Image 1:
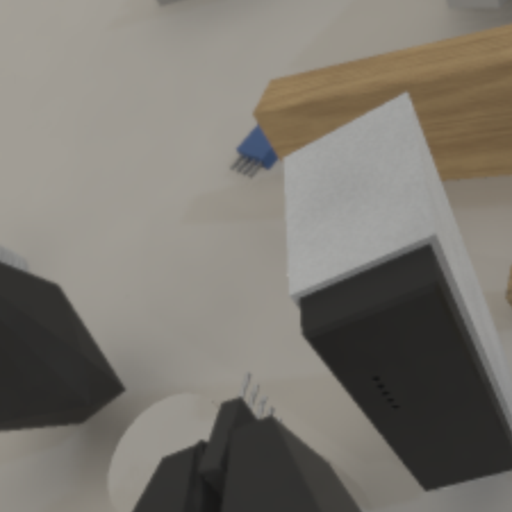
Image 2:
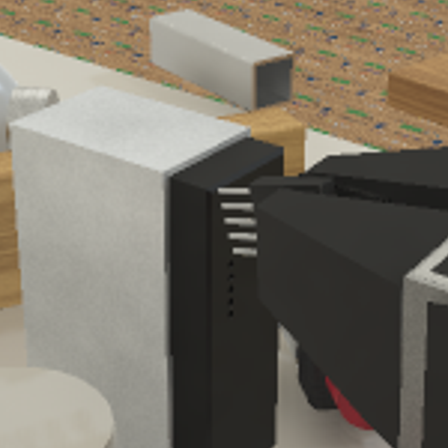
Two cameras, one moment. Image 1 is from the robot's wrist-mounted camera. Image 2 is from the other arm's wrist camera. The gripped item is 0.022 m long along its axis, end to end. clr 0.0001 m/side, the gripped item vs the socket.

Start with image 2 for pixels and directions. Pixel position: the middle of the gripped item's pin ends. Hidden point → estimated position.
[227, 221]
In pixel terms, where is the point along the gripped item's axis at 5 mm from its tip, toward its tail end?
[250, 221]
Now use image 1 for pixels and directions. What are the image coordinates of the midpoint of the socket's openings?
[385, 393]
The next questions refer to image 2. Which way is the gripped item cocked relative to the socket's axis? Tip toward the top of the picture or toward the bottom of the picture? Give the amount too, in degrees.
11° down
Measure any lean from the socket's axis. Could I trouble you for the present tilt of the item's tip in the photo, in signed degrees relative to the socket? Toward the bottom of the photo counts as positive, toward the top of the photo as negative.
+11°
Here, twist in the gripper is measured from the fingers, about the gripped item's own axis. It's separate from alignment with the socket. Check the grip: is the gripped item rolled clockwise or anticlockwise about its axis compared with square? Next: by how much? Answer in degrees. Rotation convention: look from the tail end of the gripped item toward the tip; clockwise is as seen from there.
4° clockwise
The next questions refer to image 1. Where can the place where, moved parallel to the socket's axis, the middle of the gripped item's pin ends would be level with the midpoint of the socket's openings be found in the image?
[263, 353]
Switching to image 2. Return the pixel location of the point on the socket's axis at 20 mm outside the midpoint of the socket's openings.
[326, 324]
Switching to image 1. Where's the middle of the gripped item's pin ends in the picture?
[264, 397]
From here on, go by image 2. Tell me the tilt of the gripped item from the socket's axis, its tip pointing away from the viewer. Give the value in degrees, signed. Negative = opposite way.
12
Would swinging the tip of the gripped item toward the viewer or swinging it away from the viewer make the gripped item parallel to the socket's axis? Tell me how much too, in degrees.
12° toward
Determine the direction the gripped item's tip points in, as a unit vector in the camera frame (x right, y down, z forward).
[-0.73, -0.03, 0.69]
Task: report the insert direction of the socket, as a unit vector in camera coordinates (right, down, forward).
[-0.80, -0.27, 0.54]
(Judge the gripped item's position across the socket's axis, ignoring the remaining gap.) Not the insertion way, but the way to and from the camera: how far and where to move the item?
23.2 mm farther from the camera
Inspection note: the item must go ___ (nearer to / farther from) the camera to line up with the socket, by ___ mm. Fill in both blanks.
Farther from, 23.2 mm
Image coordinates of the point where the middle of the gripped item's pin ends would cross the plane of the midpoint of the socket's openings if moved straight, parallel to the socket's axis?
[182, 205]
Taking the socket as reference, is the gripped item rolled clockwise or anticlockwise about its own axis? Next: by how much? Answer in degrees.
1° anticlockwise
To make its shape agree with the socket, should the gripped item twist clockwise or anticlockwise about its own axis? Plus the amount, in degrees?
1° clockwise
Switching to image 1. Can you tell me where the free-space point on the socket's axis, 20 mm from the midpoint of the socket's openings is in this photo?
[397, 489]
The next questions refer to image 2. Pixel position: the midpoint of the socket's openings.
[231, 289]
